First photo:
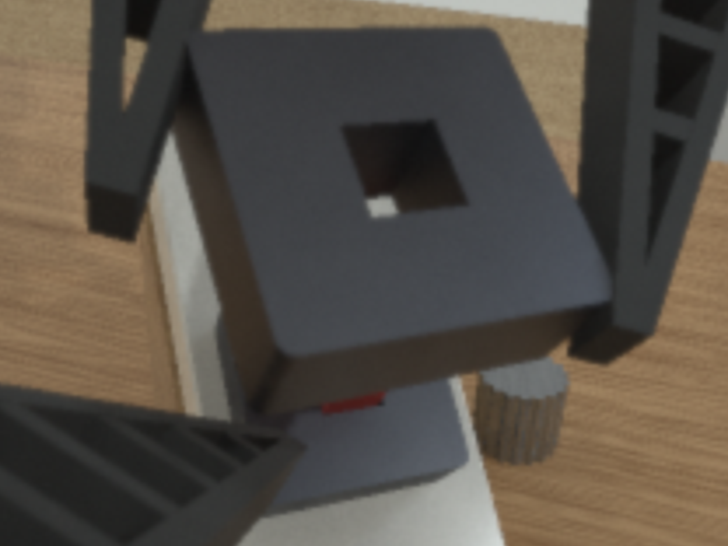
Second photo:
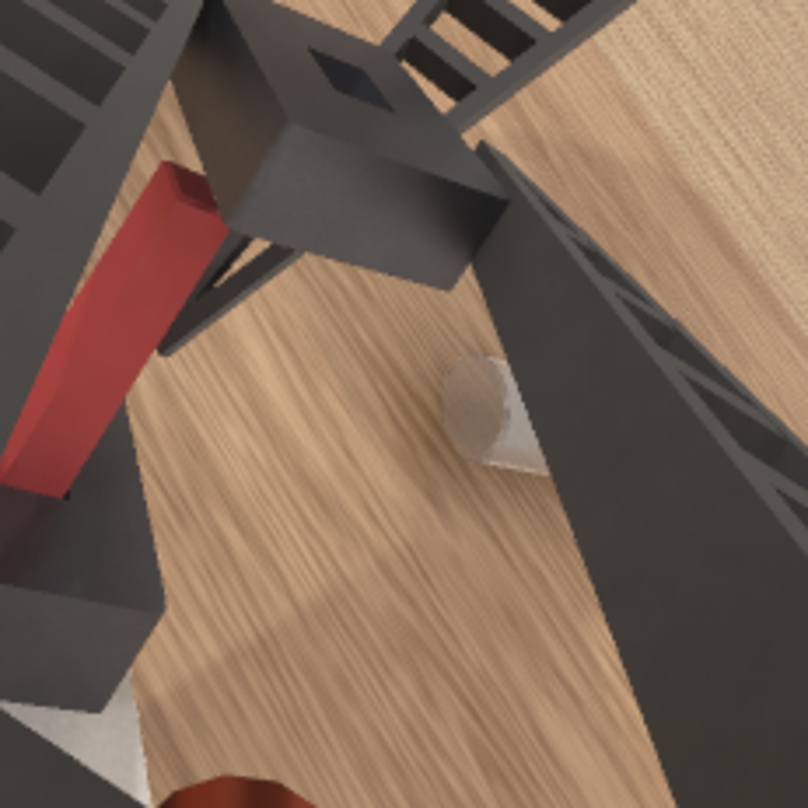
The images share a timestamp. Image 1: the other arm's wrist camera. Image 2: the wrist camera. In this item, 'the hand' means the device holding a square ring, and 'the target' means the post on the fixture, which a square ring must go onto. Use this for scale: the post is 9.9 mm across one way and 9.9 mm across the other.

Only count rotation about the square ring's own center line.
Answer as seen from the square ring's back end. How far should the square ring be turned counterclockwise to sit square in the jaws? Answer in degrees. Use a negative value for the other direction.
-26
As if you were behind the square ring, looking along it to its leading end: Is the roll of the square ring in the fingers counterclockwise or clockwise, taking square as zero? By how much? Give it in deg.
Counterclockwise, 26°
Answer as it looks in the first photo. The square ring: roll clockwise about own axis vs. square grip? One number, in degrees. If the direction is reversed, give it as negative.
-26
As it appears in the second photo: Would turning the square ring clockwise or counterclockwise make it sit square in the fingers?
Clockwise
